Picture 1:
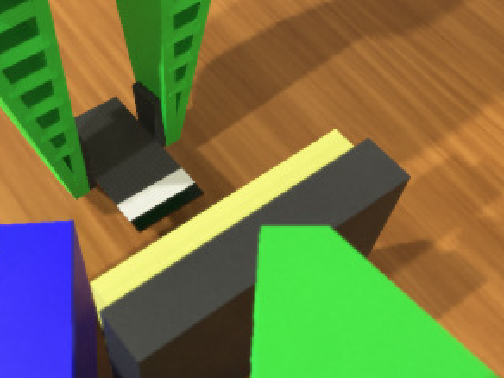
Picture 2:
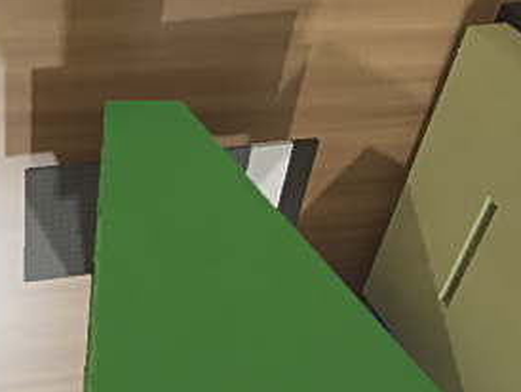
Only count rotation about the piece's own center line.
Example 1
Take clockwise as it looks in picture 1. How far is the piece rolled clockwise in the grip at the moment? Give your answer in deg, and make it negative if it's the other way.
+2
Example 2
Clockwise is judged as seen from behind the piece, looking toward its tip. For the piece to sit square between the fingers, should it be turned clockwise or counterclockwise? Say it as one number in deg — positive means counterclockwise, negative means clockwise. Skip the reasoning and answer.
-2
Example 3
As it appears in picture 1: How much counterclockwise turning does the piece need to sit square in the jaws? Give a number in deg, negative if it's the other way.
+2
